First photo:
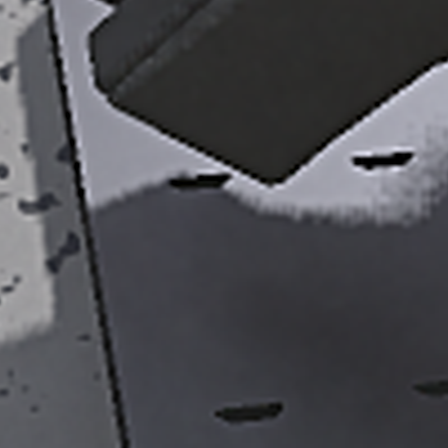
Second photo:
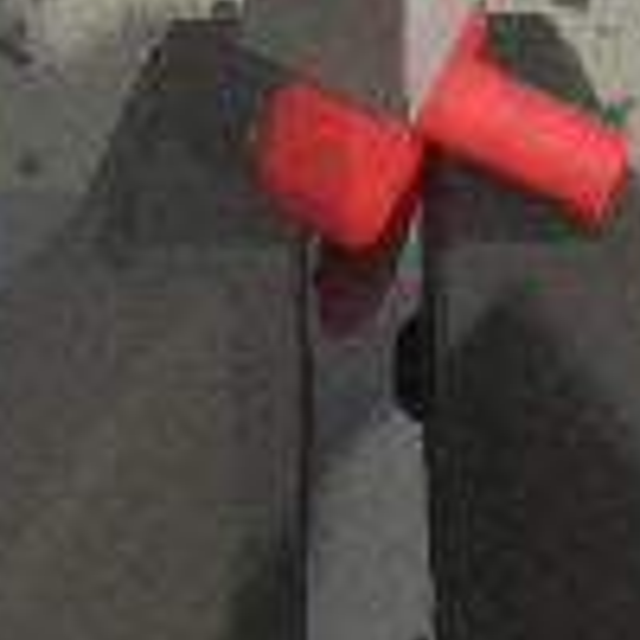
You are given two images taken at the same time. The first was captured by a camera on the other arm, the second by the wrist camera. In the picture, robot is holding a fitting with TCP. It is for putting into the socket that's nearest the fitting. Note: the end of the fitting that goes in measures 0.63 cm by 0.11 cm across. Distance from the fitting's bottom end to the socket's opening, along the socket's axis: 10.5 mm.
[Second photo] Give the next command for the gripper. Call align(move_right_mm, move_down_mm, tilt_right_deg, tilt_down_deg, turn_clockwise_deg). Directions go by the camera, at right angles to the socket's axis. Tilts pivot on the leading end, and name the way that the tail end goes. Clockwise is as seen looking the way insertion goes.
align(2.5, 1.4, 0, 0, -28)

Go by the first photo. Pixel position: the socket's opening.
(200, 182)

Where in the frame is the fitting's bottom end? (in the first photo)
(192, 133)

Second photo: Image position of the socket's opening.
(407, 367)

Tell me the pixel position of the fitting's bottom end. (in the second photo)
(370, 304)

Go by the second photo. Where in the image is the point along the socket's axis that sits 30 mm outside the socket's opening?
(414, 234)

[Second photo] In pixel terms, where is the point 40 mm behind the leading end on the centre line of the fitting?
(368, 79)

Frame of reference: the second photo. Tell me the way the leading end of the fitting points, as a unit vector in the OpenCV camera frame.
[0.02, 0.43, 0.90]

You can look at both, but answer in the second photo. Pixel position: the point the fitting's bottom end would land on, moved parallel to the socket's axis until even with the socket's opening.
(370, 347)

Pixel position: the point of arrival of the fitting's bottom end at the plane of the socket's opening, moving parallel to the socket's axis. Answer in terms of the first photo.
(191, 200)
